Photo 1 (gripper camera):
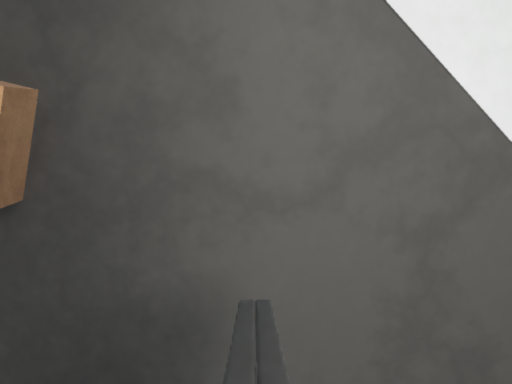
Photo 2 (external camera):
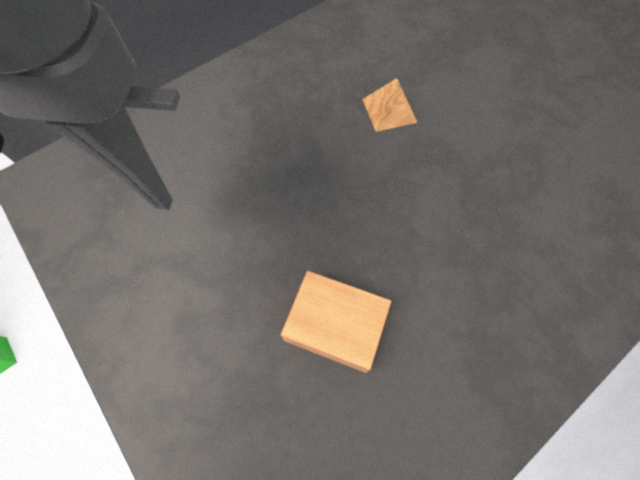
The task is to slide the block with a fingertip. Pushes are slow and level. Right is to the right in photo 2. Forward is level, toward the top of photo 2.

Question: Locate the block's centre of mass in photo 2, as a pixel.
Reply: (336, 321)
